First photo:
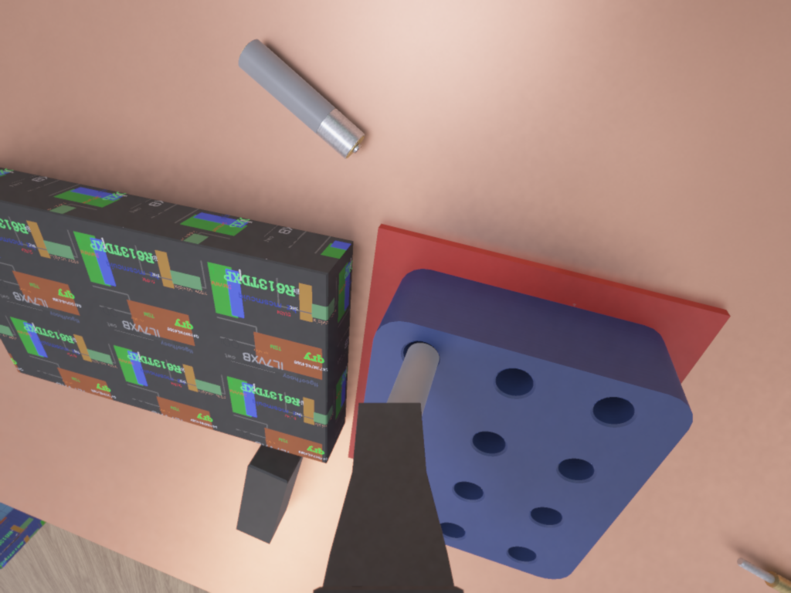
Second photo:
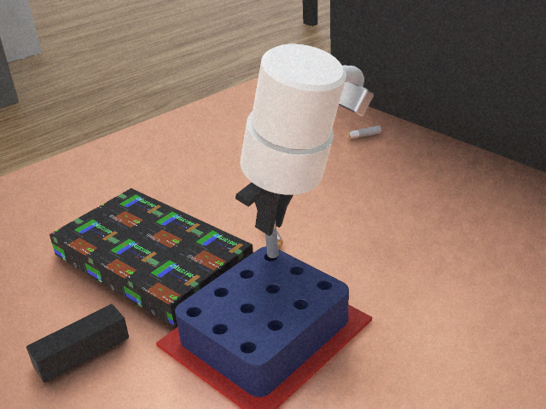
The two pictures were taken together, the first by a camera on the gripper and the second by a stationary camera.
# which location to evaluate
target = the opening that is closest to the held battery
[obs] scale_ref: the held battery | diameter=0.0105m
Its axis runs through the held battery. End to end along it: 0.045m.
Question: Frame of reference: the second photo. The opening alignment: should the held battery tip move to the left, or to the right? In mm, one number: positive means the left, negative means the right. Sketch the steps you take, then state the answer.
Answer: Tip at (273, 254), opening at (270, 256)
Gap along the axis ≈ 1.1 mm
Pushed straight in, it lands at (273, 255)
Its miss has a component of 2.4 px to the right
Scale that way ≈ 1.1 px/mm
Offset = 2.4 / 1.1 = 2.2 mm
Final answer: 2.2
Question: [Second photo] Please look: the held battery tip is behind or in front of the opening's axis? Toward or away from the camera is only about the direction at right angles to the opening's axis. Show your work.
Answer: The second photo: tip at (273, 254), opening at (270, 256)
The first photo: tip at (423, 355), opening at (420, 356)
Let g be the gap along the axis, d the offset away from the second photo's camera, and s the offset to the right in the second photo
s ≈ 2.1 mm
In the second photo it looks 1.4 mm out along the axis: 0.79 g + 0.61 d = 1.4
In the first photo it looks -0.8 mm out along the axis: 0.67 g - 0.49 d - 0.56 s = -0.8
Solving: g = 1.2 mm, d = 0.8 mm
Final answer: Behind
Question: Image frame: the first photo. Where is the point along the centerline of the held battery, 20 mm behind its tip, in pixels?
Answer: (407, 399)
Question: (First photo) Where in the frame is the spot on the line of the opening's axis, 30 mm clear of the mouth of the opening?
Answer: (397, 426)
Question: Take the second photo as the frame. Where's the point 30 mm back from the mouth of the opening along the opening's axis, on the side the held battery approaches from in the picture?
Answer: (269, 229)
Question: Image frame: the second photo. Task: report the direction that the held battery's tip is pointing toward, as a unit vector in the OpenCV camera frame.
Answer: [0.08, 0.84, 0.54]
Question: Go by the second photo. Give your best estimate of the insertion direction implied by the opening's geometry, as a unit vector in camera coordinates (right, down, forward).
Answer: [0.05, 0.83, 0.55]
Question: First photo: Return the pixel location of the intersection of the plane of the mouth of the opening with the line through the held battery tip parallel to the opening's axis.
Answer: (424, 352)
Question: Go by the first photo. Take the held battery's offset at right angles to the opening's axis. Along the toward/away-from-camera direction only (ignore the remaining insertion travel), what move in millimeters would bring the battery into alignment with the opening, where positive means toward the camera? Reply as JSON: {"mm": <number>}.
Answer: {"mm": -2.1}
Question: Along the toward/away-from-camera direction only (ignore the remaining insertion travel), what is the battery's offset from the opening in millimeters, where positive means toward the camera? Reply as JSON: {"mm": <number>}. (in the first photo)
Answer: {"mm": 2.1}
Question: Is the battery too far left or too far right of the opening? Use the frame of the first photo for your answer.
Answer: right
